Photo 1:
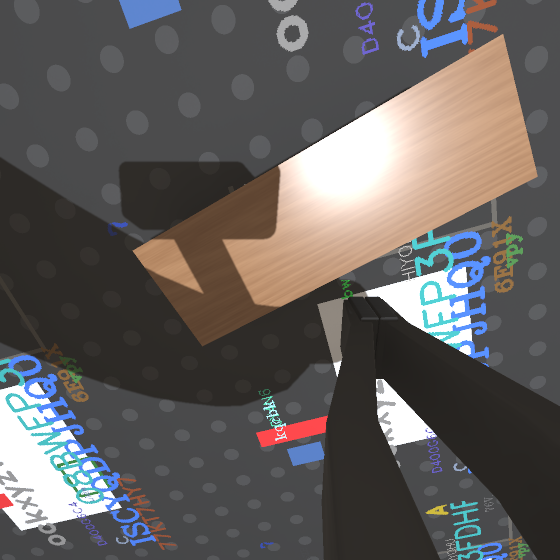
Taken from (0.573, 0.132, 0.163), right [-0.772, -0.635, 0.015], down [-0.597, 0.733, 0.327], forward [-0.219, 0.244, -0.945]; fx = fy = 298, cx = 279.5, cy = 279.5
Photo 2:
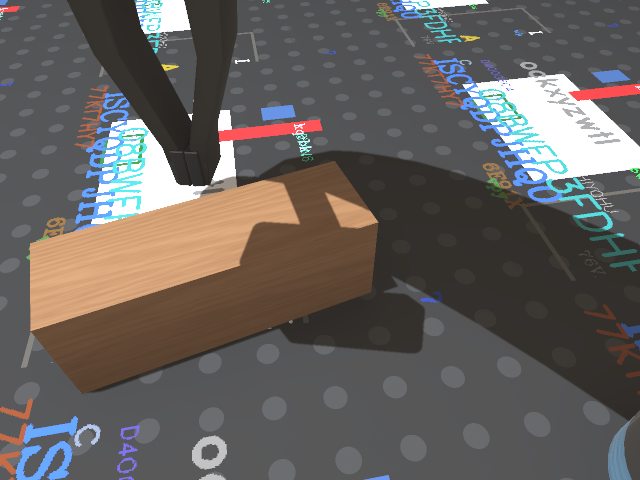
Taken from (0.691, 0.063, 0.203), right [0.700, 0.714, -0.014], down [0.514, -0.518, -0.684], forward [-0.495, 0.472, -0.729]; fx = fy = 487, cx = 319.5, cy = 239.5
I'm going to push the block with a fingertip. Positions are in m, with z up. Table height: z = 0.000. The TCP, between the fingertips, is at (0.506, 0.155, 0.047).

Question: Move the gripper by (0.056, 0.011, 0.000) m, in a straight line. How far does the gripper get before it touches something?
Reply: About 0.015 m

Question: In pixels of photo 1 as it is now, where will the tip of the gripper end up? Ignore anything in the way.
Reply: (241, 264)

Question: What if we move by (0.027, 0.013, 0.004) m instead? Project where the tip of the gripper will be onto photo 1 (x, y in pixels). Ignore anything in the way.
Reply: (295, 312)

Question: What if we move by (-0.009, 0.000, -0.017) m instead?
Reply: (364, 318)

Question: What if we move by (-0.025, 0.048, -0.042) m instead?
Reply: (317, 368)

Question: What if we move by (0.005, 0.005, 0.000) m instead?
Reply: (346, 326)

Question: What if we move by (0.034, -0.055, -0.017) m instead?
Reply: (383, 167)

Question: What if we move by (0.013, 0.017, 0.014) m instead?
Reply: (317, 353)

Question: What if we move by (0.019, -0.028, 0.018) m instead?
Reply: (392, 260)
